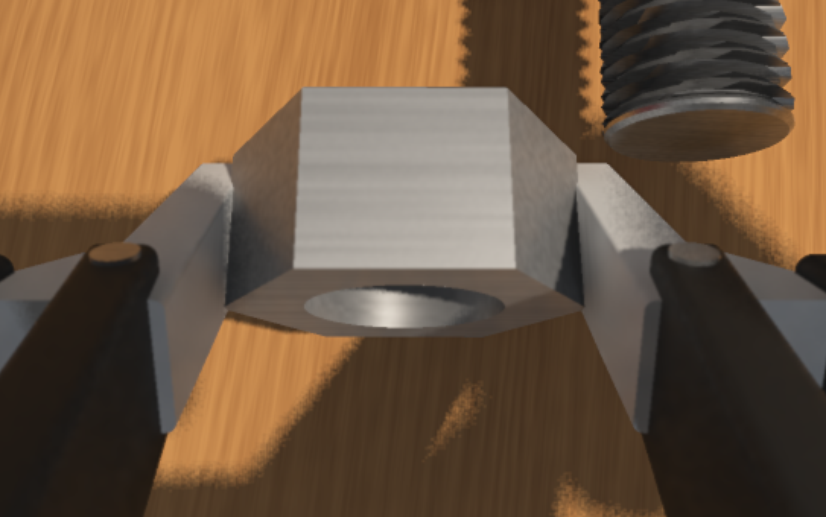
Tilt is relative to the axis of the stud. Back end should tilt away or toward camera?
away
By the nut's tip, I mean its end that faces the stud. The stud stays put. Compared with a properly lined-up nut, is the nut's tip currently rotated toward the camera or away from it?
The tip is rotated 5° away from the camera.
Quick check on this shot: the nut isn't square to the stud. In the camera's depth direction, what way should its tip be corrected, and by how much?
Toward the camera, 5°
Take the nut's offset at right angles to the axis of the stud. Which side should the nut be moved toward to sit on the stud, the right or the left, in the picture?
right
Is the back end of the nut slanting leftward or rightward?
It slants rightward.
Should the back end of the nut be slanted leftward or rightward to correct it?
It should be slanted leftward.
